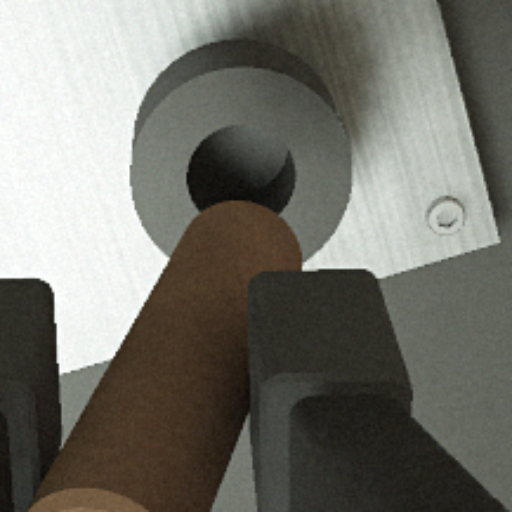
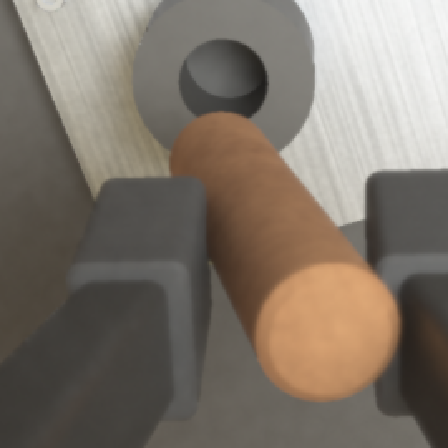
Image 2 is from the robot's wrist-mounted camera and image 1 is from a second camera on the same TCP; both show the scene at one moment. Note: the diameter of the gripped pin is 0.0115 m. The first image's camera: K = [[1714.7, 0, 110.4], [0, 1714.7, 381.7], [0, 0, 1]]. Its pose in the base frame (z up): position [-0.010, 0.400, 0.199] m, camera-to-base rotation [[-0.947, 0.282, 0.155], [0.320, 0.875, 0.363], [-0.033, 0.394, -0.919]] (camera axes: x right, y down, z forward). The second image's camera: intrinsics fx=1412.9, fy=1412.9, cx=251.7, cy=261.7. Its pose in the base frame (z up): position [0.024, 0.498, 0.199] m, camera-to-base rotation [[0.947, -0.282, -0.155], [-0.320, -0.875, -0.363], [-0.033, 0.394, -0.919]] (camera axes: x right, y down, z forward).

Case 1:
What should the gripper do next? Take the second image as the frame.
Tilt the gripped pin's rear end 11° left and 6° away from the camera, pivoting on its tip. Move the gripped pin 1.1 mm left and 0.7 mm towards the camera. Then slide it straight in.
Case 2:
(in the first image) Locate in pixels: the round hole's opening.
(241, 177)
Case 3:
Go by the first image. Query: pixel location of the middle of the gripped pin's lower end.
(242, 255)
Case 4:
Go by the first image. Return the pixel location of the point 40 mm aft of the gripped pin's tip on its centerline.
(142, 466)
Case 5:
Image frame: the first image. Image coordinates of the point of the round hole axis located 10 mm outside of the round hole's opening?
(244, 205)
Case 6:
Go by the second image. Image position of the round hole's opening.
(223, 83)
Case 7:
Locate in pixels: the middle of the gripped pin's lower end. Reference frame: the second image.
(218, 160)
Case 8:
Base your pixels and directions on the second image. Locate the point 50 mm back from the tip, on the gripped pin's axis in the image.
(318, 319)
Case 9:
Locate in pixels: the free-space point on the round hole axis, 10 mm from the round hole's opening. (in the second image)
(219, 105)
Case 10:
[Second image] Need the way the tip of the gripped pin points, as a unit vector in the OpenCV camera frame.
[-0.18, -0.32, 0.93]
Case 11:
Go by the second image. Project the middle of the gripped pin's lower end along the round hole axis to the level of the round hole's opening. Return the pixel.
(230, 89)
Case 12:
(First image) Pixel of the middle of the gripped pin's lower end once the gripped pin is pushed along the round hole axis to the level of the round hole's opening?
(232, 169)
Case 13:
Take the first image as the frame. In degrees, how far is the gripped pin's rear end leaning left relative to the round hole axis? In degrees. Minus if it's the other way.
13
